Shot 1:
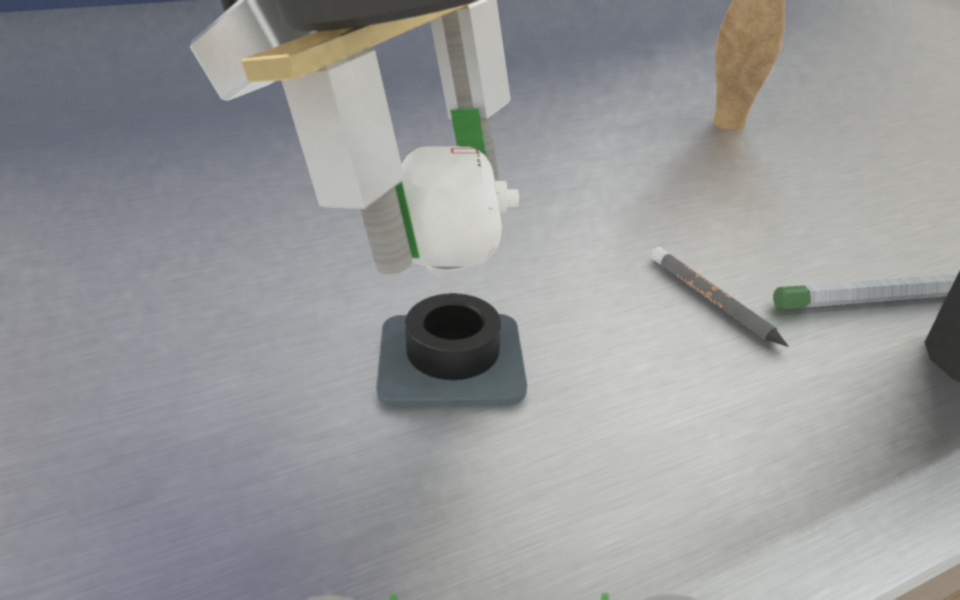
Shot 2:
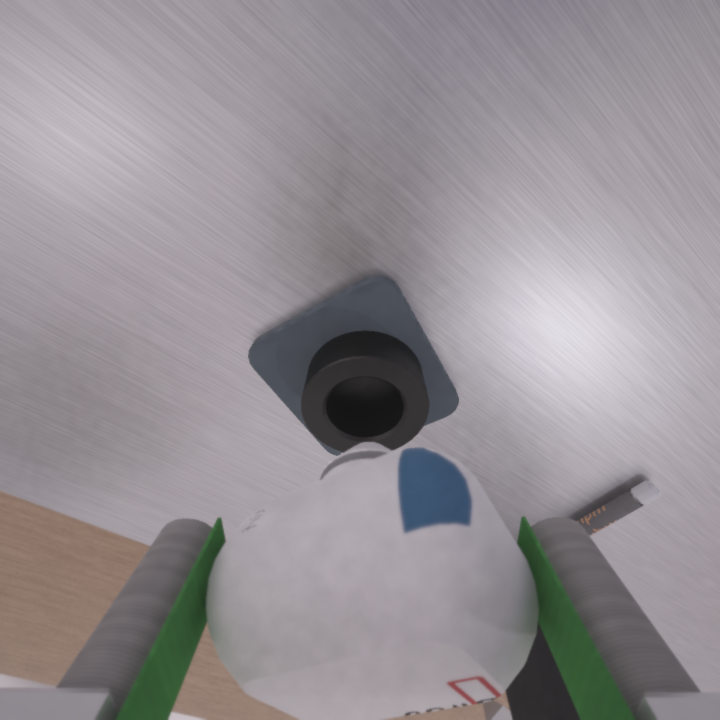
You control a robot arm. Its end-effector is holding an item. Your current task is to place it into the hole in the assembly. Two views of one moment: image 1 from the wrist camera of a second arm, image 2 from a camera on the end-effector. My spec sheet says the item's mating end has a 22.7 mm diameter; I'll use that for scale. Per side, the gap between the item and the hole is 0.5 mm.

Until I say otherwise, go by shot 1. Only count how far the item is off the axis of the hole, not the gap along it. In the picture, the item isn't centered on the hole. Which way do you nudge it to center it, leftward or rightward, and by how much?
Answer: Rightward, 2.5 mm

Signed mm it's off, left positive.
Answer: 2.5 mm

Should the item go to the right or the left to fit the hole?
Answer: It should go to the right.

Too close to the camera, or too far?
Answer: Too far.

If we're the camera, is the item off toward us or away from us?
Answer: away from us

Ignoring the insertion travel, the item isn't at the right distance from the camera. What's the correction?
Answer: Bring it closer to the camera.
